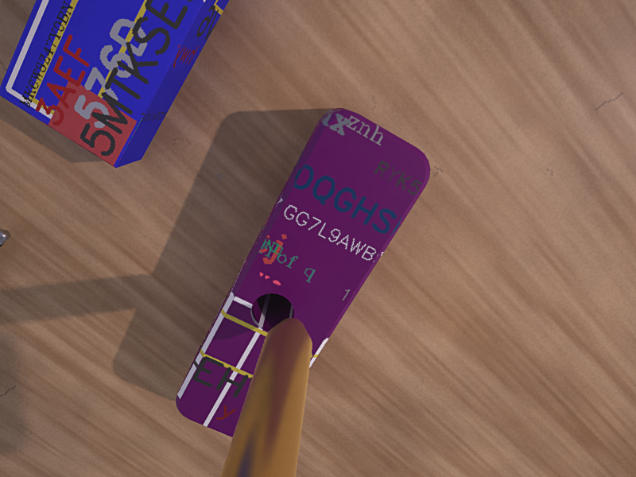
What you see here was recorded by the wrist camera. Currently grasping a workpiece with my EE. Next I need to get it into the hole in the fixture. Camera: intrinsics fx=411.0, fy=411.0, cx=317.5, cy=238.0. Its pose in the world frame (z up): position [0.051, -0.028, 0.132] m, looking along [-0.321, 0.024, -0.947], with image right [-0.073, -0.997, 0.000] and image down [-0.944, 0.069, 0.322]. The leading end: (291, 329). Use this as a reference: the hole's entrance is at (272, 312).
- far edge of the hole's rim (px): (269, 331)
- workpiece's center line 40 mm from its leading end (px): (263, 453)
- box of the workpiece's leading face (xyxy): [278, 317, 304, 340]
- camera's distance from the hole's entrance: 11.9 cm
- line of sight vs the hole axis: 30°
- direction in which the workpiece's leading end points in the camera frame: [0.06, -0.33, 0.94]
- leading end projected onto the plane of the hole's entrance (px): (293, 312)
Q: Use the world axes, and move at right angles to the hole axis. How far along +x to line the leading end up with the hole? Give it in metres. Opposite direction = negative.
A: 0.0003
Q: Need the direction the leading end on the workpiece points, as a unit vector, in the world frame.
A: [0.00, -0.06, -1.00]
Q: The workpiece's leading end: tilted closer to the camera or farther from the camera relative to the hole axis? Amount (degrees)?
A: closer, 1°
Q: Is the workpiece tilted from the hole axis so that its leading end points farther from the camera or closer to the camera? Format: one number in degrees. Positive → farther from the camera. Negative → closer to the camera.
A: -1
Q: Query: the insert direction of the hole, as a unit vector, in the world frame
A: [0.00, 0.00, -1.00]
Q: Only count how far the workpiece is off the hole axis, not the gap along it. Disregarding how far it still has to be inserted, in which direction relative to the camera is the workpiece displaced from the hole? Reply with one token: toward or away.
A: toward
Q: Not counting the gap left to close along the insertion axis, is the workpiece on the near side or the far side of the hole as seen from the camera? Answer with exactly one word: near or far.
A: near
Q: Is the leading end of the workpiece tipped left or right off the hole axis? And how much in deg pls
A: right, 3°
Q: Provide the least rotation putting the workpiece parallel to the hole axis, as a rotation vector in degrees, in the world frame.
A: [3, 0, 0]
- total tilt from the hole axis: 3°
